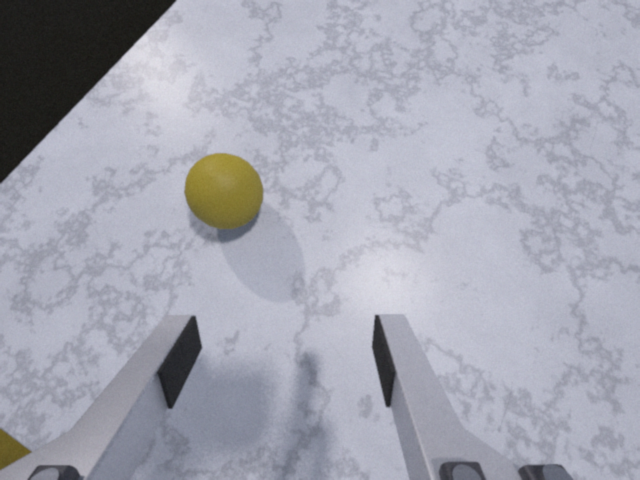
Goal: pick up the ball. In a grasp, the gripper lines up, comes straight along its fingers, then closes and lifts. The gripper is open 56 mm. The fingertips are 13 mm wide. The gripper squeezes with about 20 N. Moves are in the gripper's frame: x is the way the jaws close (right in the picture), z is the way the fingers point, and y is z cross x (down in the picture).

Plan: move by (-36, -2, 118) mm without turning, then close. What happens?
A finger hits the ball on the way in.

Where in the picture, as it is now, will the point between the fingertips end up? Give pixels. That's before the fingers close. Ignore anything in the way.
(251, 212)
